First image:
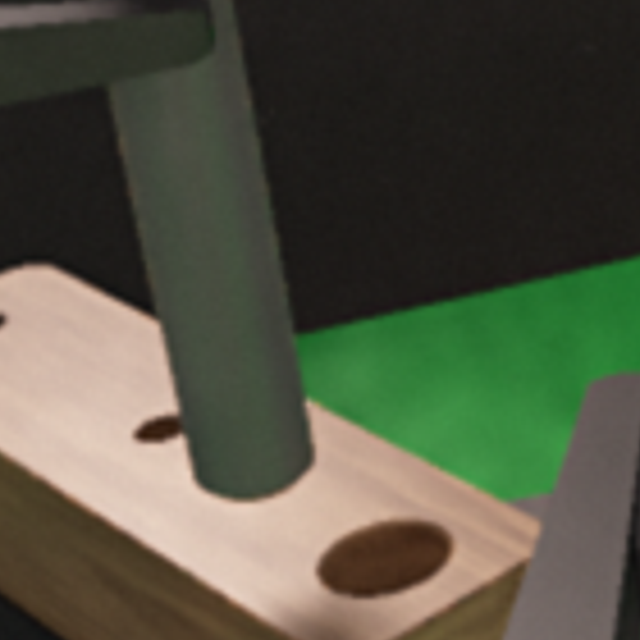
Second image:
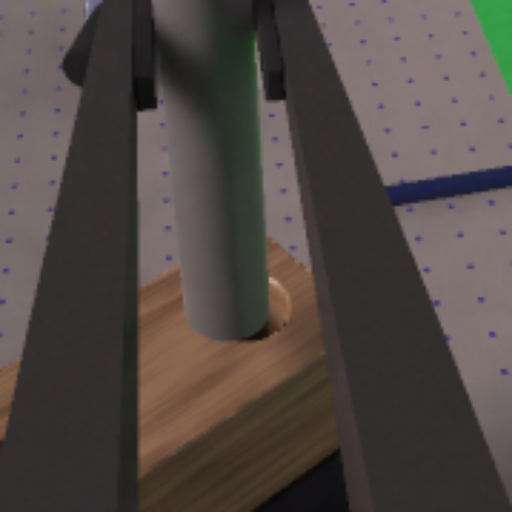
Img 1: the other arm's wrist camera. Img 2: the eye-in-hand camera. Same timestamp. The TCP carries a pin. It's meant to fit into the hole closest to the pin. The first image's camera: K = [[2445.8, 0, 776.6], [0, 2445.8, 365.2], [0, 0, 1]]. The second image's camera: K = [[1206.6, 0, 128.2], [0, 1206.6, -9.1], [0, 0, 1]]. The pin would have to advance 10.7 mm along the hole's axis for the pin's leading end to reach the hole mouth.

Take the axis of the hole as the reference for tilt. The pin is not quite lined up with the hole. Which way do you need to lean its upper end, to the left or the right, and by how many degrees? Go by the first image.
To the left, 3°
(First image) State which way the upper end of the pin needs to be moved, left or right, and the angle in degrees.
Left, 3 degrees
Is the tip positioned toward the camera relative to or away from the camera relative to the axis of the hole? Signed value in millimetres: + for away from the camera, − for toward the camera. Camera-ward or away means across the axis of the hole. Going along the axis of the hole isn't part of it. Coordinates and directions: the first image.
4
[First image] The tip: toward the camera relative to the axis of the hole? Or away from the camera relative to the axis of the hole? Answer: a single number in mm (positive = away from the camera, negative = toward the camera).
4
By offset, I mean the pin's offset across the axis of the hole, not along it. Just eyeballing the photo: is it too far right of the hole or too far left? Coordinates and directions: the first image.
It's too far left.
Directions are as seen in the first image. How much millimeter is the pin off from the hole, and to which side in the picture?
11 mm to the left
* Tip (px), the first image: (257, 477)
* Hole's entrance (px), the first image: (385, 557)
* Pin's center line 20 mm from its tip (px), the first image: (222, 307)
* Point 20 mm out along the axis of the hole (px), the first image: (345, 394)
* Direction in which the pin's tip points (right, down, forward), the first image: [0.07, 0.87, 0.49]
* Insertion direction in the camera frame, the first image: [0.12, 0.86, 0.49]
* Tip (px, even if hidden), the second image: (227, 316)
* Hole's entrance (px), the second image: (245, 306)
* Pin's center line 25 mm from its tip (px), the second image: (217, 186)
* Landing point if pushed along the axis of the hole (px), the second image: (231, 363)
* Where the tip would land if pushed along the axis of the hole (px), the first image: (279, 562)
